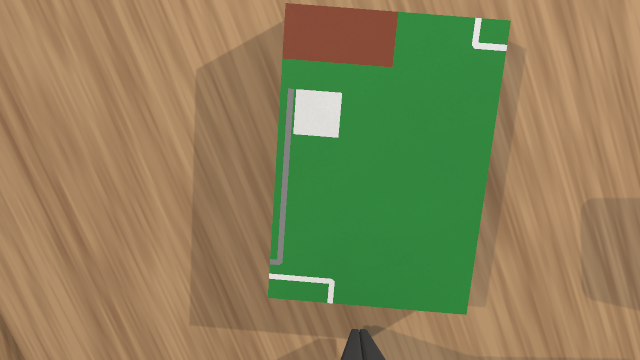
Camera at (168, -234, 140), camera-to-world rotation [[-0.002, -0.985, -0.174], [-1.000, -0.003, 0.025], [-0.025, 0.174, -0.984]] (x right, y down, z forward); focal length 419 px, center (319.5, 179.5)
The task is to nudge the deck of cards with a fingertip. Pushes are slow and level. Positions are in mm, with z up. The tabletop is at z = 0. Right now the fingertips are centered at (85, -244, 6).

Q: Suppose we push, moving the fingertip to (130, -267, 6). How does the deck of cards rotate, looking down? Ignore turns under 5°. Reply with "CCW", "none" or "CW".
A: CCW
